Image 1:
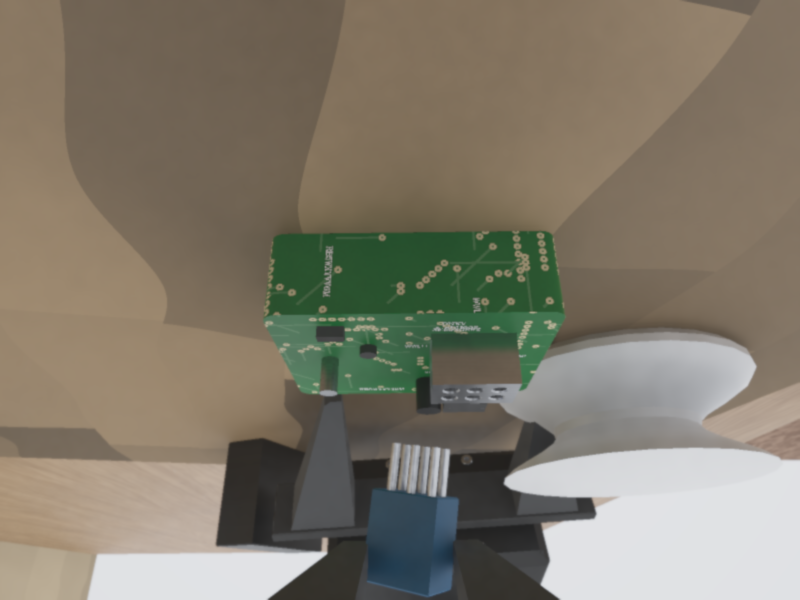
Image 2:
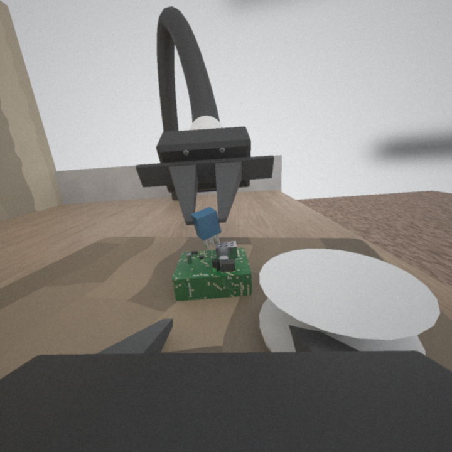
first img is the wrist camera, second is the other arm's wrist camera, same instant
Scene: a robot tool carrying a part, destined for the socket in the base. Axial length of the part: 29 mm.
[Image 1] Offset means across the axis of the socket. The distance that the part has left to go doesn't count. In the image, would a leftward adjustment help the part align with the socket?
No

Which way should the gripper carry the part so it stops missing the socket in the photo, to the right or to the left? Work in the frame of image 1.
It should carry it to the right.

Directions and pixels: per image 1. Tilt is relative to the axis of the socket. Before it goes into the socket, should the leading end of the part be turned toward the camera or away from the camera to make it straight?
away

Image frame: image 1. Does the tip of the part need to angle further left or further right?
Further left

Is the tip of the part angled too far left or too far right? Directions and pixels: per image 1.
Too far right

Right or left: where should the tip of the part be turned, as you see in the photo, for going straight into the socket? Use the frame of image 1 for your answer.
left

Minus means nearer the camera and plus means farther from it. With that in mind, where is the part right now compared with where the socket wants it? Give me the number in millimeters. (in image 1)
+15 mm
